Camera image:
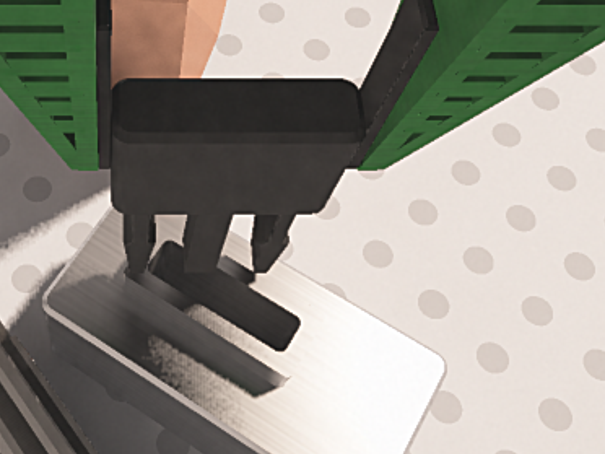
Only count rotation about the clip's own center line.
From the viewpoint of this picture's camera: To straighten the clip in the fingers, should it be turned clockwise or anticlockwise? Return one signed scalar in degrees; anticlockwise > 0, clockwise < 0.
0.0
